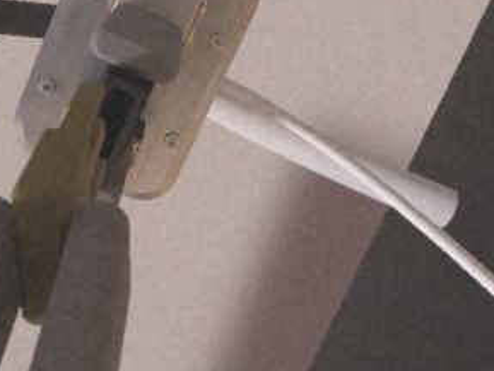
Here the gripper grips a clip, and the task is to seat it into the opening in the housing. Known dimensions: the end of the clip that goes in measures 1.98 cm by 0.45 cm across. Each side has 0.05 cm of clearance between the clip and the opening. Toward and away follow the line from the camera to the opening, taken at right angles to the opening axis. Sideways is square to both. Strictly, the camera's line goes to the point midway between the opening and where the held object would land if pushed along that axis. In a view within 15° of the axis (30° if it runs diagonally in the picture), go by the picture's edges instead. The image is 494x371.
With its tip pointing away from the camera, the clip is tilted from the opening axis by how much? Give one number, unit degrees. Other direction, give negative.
-9
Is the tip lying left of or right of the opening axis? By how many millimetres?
3 mm left
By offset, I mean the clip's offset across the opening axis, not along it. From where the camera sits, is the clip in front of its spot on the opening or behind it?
in front
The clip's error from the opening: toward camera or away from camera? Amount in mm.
Toward camera, 5 mm.
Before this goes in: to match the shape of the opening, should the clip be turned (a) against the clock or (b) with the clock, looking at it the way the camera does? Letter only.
b
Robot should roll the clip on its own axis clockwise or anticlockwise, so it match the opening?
clockwise
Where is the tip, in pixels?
[93, 125]
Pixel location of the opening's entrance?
[105, 134]
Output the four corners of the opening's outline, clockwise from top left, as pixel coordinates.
[111, 85], [136, 96], [98, 181], [75, 171]
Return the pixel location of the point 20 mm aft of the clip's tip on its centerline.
[72, 180]
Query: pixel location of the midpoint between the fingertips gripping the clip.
[51, 248]
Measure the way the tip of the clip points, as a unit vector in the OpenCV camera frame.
[0.12, -0.41, 0.91]
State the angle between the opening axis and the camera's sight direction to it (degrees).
20
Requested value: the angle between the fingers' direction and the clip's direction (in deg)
2
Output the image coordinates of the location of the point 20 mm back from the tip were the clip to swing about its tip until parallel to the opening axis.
[75, 163]
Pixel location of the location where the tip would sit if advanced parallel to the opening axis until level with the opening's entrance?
[101, 109]
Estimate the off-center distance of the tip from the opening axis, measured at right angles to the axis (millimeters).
6
